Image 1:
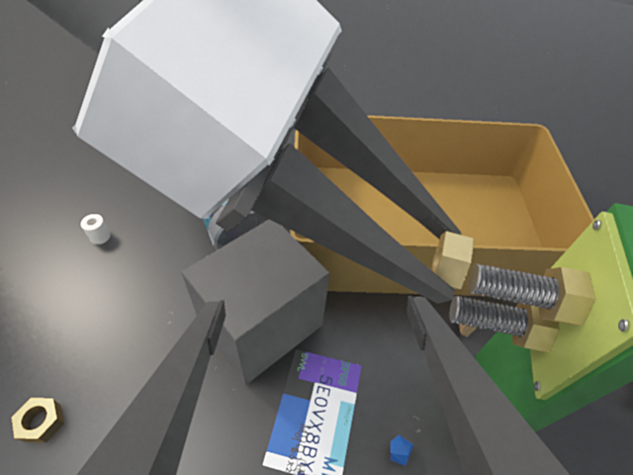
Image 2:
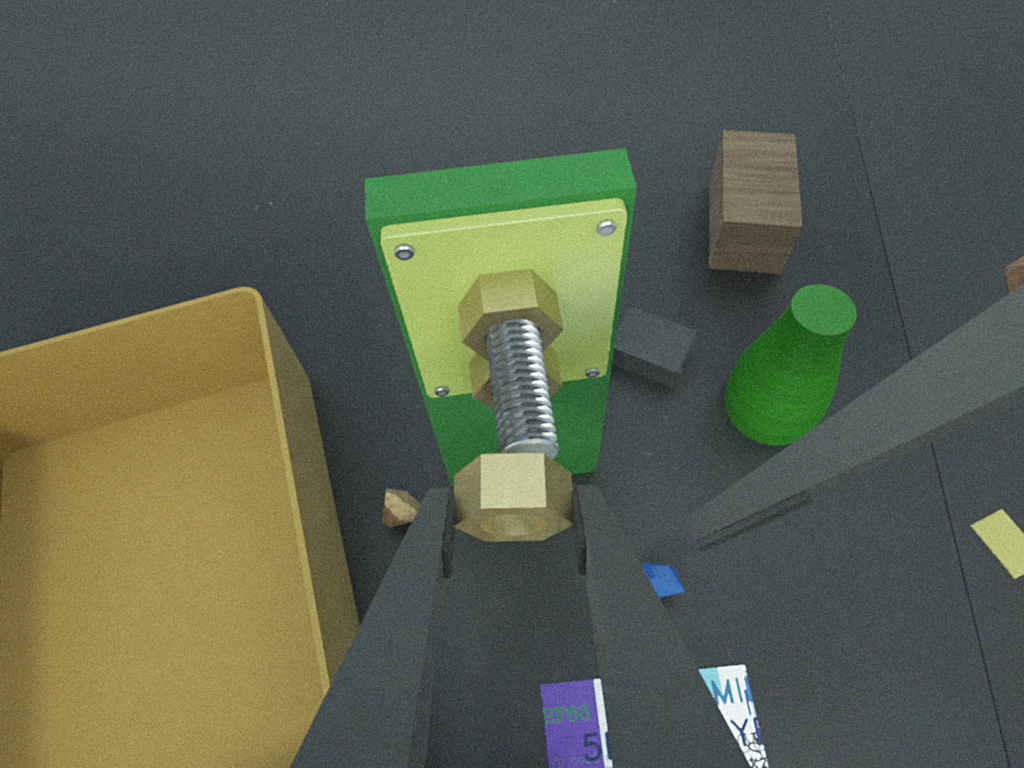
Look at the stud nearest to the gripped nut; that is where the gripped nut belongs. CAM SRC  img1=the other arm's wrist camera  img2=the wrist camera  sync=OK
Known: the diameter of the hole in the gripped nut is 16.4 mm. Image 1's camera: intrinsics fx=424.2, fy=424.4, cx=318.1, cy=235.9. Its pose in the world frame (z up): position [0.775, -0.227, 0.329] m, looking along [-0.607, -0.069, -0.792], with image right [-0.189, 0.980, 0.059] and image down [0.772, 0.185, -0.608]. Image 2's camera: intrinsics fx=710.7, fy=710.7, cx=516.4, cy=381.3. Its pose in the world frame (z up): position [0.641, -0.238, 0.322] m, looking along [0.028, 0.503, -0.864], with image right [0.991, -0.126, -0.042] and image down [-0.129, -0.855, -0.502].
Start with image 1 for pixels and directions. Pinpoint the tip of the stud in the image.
[473, 278]
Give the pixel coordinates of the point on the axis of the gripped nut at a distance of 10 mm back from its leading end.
[444, 259]
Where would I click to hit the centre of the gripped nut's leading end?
[464, 264]
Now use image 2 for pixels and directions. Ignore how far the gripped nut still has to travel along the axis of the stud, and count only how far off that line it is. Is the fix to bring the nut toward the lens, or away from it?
Away from the lens, 3.3 mm.
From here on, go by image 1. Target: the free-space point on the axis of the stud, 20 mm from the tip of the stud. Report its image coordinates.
[433, 270]
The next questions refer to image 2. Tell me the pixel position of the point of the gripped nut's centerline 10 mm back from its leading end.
[513, 511]
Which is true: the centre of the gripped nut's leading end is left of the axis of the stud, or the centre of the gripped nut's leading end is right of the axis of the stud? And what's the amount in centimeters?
left, 0.49 cm
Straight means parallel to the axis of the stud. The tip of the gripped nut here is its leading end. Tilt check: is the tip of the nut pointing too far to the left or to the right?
right
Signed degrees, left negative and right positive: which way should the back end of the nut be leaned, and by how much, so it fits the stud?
+6°
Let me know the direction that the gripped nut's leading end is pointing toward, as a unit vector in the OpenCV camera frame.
[-0.02, -0.87, 0.49]
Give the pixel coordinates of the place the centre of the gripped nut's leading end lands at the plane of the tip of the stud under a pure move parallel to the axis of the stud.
[510, 452]
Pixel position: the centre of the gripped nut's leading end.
[512, 473]
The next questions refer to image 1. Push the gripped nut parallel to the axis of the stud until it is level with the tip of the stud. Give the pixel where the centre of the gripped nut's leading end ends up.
[475, 266]
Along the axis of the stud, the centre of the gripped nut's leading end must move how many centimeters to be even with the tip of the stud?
0.57 cm
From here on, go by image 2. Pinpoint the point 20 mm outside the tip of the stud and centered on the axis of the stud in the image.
[539, 529]
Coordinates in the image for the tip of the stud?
[529, 455]
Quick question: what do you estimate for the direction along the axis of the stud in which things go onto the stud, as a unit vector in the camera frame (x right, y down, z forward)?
[-0.12, -0.86, 0.50]
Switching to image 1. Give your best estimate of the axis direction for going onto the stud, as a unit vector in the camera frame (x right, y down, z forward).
[0.98, 0.19, -0.07]
